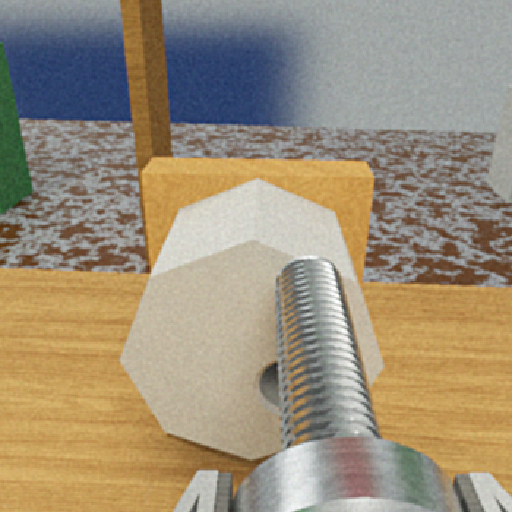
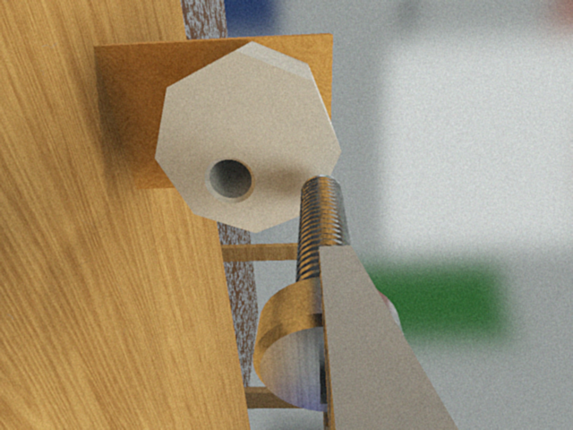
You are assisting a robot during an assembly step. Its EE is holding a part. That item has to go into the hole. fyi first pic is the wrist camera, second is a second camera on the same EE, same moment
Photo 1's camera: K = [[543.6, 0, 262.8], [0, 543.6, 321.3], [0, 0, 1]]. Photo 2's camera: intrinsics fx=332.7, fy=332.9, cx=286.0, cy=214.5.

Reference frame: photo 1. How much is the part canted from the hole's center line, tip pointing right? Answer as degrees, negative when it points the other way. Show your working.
Tip at (308, 284)
50 mm back along its center line: (325, 399)
If it were straight, that would be at (321, 390)
The difference has a component of 3.4 px right
At about 4.7 px/mm, that's 3.4 / 4.7 = 0.7 mm
Its tail end leans asin(0.7 / 50) = 1° that way, so its tip points left
Final answer: -1
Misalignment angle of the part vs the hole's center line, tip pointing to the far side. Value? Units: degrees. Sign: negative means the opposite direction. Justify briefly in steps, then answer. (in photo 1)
If it were straight, the part would be seen about 27° from end-on
It's seen about 30° from end-on
Its tail end leans 30 - 27 = 3° to the far side, so its tip points to the near side
Final answer: -3
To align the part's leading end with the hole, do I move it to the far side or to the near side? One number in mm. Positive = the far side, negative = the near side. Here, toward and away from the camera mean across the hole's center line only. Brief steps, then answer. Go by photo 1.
Photo 1: tip at (308, 284), hole at (289, 387)
Photo 2: tip at (321, 192), hole at (229, 181)
Let g be the gap along the axis, d the offset away from photo 1's camera, and s the offset to the right in photo 1
s ≈ 8.2 mm
In photo 1 it looks -29.8 mm out along the axis: 0.61 g + 0.79 d - 0.03 s = -29.8
In photo 2 it looks 41.7 mm across the axis (right is positive): -0.84 d + 0.54 s = 41.7
Solving: g = 9.0 mm, d = -44.4 mm
Final answer: 44.4
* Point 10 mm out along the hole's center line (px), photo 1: (290, 406)
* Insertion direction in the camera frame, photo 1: [0.02, -0.51, 0.86]
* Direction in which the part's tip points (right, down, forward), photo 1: [0.00, -0.55, 0.83]
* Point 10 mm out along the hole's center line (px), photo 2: (226, 189)
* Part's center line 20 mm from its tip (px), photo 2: (322, 214)
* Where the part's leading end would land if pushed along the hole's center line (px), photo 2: (319, 184)
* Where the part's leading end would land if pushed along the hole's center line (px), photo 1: (306, 271)
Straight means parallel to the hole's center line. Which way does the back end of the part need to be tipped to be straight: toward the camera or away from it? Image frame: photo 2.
The back end needs to be tipped toward the camera.
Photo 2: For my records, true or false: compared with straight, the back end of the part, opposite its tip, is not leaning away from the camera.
False
